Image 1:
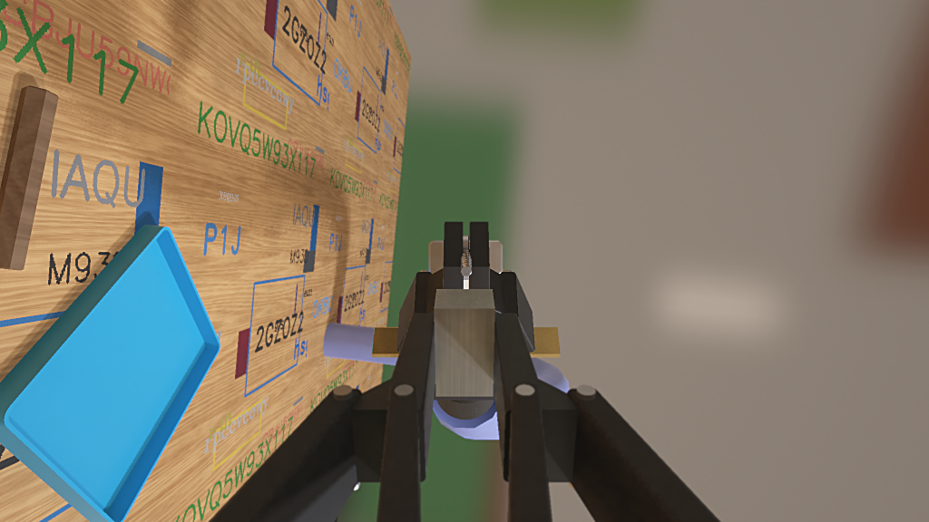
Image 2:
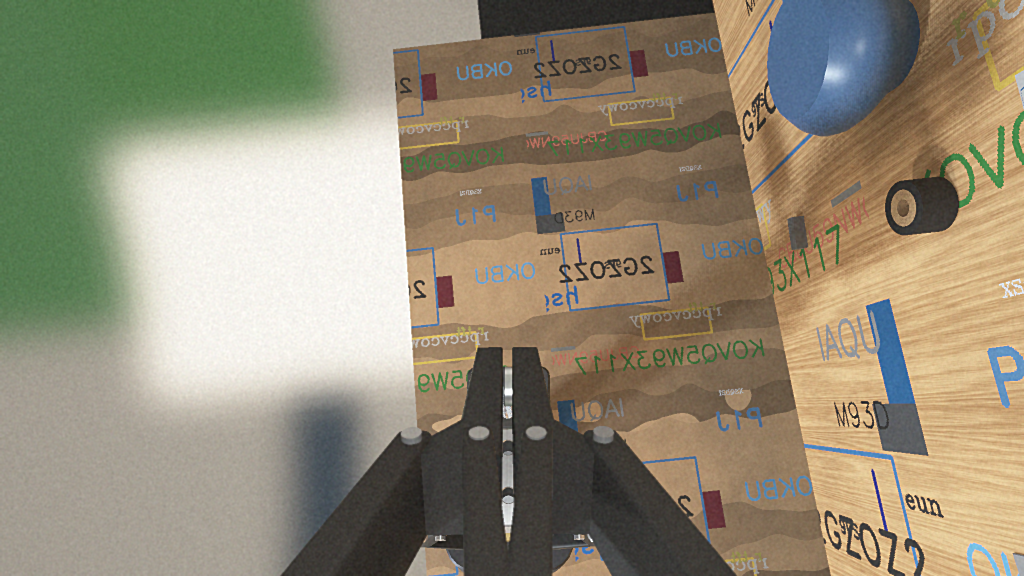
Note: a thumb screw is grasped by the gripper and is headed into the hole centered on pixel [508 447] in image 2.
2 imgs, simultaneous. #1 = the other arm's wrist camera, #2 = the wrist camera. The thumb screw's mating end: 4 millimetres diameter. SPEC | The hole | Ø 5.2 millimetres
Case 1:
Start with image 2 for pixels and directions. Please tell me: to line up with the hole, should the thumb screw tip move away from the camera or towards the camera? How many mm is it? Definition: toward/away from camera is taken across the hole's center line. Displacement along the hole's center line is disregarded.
Towards, 8.2 mm
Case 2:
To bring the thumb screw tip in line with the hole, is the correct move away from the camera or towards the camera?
Towards
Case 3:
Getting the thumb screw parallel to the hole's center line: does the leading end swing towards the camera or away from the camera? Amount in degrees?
0 degrees
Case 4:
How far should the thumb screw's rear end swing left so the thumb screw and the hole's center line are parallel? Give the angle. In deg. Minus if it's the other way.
0
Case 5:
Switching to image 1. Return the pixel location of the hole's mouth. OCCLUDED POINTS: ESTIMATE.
(466, 306)
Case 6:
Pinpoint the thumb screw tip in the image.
(466, 271)
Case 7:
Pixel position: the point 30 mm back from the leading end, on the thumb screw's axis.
(466, 247)
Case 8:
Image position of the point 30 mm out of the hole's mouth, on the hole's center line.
(465, 276)
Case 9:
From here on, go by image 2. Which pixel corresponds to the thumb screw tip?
(507, 413)
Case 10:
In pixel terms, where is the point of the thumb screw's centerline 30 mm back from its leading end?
(507, 382)
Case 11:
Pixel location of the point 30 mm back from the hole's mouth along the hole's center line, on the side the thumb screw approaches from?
(508, 422)
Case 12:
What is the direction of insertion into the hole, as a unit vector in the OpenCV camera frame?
[-0.01, 0.50, 0.86]
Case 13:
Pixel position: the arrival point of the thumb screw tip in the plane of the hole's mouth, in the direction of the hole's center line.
(507, 424)
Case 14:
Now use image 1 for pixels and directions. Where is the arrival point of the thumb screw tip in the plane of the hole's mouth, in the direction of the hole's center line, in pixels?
(466, 285)
